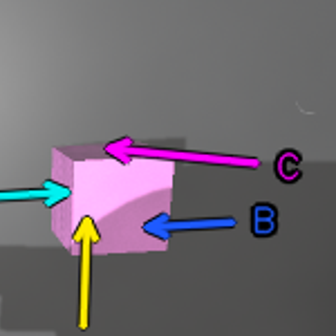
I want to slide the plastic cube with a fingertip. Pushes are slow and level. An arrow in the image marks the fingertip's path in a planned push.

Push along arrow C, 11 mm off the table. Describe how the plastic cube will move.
It slides, and turns counterclockwise by about 30° (seen from above).
